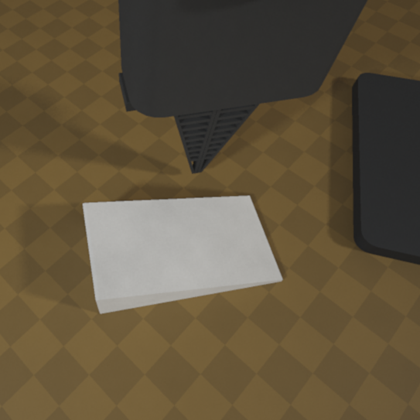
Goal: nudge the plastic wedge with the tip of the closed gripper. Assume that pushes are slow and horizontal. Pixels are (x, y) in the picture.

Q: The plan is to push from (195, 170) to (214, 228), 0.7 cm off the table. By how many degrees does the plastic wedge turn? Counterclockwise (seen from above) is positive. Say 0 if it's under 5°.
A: -19
